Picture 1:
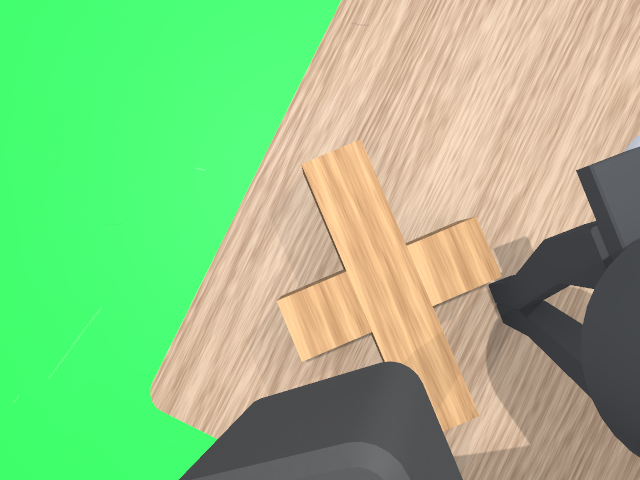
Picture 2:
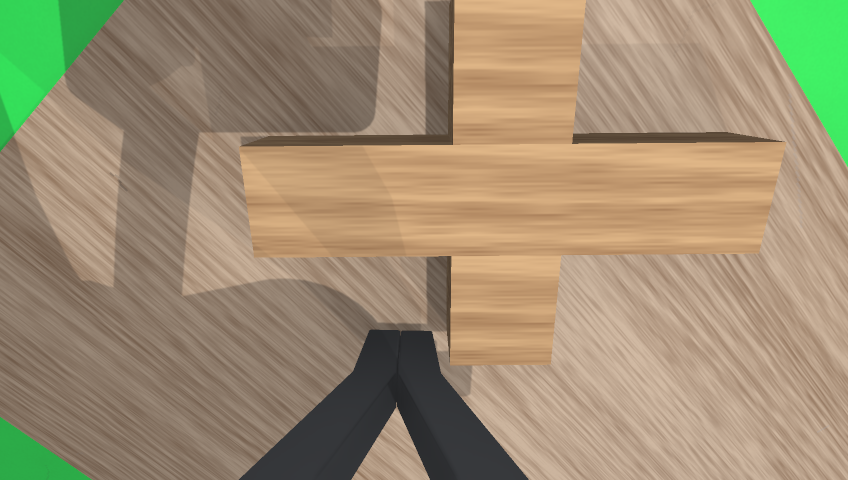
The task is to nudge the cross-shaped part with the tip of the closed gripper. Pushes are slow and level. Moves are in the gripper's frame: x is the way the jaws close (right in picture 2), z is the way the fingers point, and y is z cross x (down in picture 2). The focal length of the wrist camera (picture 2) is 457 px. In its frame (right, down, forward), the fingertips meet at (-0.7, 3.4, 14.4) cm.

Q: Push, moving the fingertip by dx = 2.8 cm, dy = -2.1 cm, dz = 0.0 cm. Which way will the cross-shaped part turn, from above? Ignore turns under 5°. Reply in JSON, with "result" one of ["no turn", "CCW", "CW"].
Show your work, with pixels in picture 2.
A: The push goes from (400, 347) to (495, 289).
In picture 2, it goes mostly right.
The center of mass is at (501, 191). Projected to the push's height, it's at (498, 187).
The push's line passes below the center of mass.
Pushing right, below the center of mass, turns it counterclockwise.
Answer: {"result": "CCW"}

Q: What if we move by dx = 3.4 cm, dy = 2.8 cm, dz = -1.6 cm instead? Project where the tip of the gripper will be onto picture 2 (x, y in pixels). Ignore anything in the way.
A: (510, 459)

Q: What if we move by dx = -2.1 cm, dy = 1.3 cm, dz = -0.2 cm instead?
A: (334, 385)
